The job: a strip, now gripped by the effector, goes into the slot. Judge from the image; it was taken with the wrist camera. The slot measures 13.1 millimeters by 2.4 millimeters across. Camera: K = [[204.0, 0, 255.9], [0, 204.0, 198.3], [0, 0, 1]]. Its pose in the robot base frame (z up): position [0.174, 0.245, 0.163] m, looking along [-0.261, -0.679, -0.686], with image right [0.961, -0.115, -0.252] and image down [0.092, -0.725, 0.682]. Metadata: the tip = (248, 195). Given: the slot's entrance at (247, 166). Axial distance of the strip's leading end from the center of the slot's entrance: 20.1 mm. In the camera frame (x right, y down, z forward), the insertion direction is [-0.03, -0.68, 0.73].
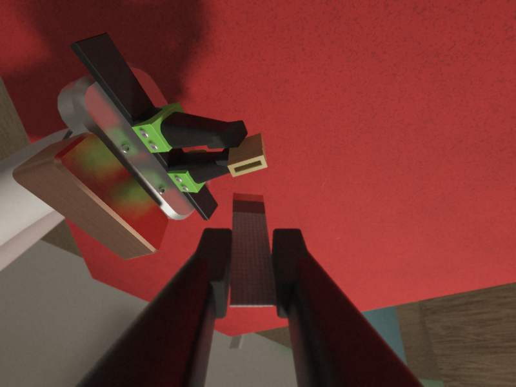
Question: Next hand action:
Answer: Turn the strip 27° counterclockwise, as seen from its rear end. Then push it straight in.
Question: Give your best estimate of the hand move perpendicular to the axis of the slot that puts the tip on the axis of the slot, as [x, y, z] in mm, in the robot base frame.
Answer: [-0.1, -0.1, 0.0]
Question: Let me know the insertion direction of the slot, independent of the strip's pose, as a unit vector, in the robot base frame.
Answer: [-0.29, 0.00, -0.96]
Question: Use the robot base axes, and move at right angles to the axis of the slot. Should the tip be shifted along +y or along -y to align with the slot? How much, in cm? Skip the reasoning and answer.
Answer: 0.01 cm -y
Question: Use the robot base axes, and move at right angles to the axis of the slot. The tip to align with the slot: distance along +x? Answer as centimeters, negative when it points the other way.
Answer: -0.01
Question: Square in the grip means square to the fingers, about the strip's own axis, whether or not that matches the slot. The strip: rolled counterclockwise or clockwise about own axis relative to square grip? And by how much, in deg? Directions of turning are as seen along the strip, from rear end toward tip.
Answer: 8° clockwise
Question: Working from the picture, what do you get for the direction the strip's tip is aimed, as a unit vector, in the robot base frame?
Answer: [-0.32, -0.02, -0.95]
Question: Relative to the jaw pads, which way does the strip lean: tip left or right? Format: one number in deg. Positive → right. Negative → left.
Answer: -3
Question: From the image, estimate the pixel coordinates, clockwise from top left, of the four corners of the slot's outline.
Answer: (233, 168), (260, 160), (261, 164), (235, 172)
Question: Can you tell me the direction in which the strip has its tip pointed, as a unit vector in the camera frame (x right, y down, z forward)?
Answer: [-0.07, -0.66, 0.75]
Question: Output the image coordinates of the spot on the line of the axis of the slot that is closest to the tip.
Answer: (247, 195)
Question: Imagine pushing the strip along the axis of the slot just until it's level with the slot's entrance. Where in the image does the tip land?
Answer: (247, 166)
